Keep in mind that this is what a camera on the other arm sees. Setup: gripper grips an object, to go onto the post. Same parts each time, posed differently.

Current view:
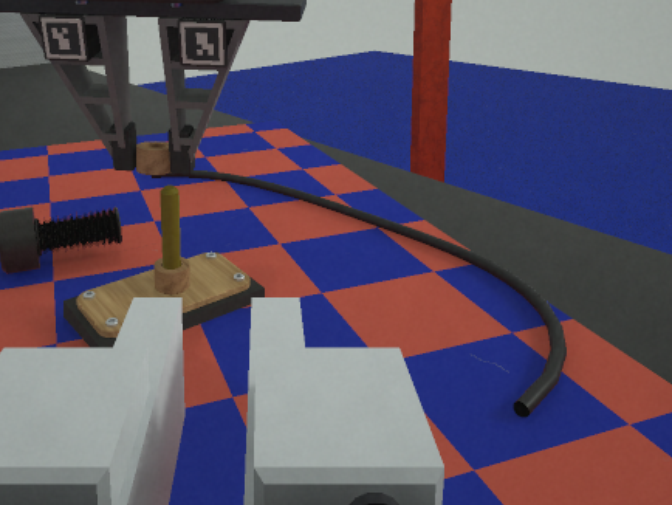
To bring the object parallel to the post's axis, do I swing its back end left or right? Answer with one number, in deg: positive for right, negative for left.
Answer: -2.0
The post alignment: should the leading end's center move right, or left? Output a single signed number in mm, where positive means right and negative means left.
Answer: 6
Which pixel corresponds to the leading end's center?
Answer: (155, 170)

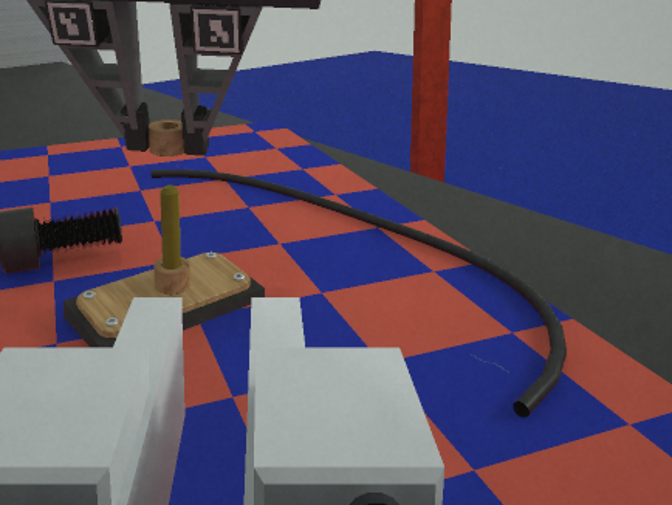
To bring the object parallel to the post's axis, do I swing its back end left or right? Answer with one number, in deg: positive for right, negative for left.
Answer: 0.0
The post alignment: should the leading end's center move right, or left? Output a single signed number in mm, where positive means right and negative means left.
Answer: 0
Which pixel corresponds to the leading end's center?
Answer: (168, 150)

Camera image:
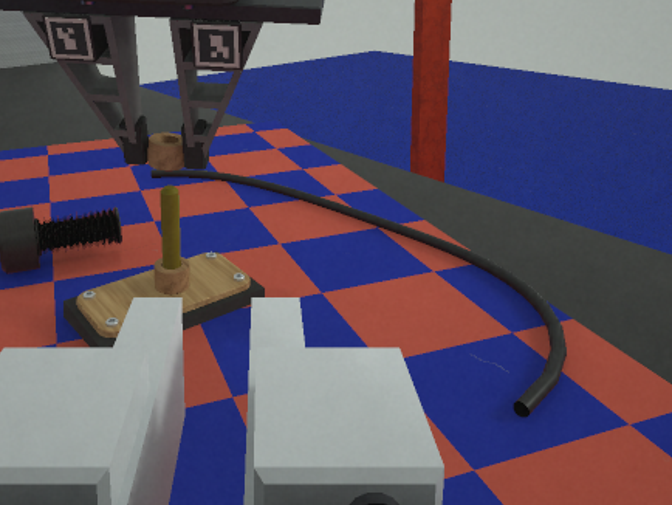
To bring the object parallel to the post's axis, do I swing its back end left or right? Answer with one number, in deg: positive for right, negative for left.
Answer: -4.8
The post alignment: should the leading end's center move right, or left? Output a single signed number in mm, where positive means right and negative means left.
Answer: 1
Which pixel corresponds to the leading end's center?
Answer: (166, 163)

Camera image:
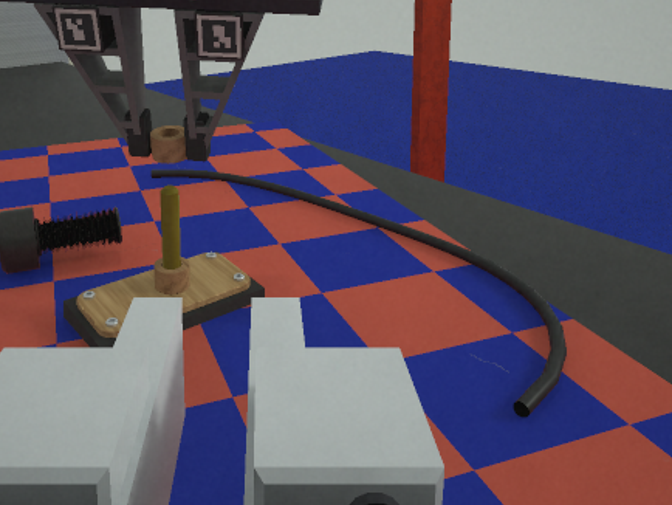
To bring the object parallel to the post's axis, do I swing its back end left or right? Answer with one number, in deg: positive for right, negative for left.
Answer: 3.0
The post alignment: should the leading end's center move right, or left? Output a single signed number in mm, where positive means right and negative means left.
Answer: -1
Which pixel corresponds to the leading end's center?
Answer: (170, 155)

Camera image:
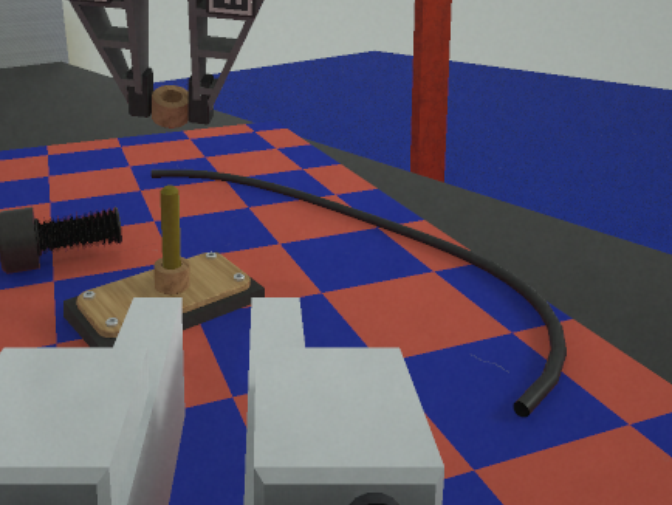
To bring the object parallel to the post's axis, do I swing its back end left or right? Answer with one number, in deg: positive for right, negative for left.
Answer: -3.8
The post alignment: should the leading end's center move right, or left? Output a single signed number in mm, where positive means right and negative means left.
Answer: -1
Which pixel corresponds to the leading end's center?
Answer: (170, 117)
